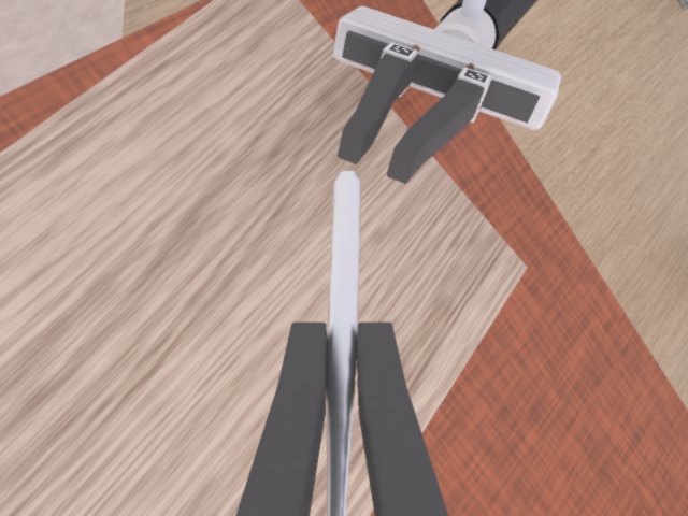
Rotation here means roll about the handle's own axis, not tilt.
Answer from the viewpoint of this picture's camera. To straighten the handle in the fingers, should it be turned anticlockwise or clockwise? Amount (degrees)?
clockwise, 13°
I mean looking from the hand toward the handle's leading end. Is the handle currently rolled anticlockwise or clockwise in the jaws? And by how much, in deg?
anticlockwise, 13°
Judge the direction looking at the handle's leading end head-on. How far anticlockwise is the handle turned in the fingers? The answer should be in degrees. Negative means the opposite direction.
-13
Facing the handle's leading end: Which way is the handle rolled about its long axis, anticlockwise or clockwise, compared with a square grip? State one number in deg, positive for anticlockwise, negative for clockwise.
-13
